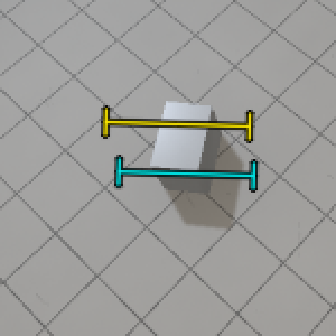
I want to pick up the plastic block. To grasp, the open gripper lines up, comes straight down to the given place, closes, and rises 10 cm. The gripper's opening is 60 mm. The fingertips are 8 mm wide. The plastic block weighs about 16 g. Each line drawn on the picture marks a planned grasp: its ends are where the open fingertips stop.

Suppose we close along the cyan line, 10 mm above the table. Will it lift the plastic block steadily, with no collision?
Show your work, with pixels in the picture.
Open fingertips: (119, 171) and (253, 175)
Way in: clear.
The fingers overlap it by 18 mm from their tips.
Width at the pads: 20 mm
Once gripped, the pads press on it head-on.
Weight: about 16 g
Center of mass: (188, 148), 10 mm horizontally from the middle of where it's gripped
The pads can hold that.
Answer: Yes.
